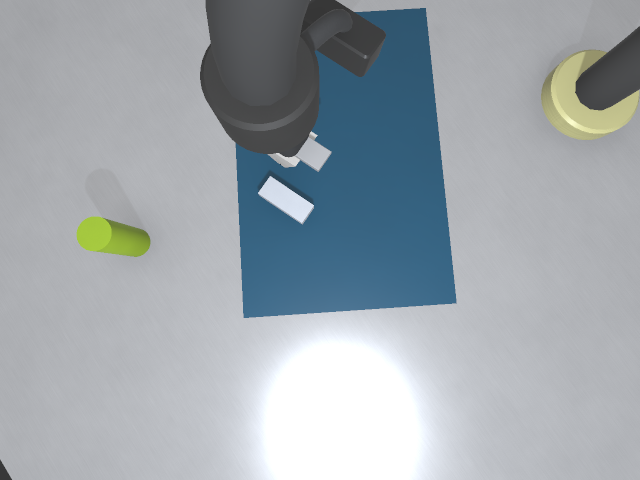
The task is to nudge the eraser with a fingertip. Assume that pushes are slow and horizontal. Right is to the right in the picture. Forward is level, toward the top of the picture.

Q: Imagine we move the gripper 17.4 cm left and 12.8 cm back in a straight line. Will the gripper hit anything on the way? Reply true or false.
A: true
